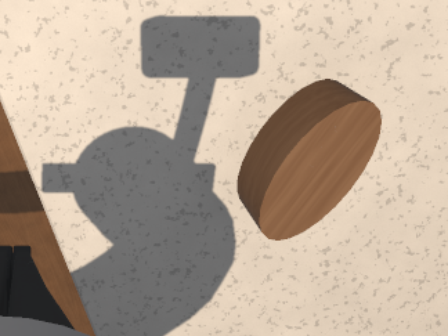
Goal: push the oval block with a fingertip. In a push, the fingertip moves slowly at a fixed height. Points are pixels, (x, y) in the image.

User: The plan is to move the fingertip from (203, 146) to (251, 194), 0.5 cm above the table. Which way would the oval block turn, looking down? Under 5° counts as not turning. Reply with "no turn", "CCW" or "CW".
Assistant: CCW
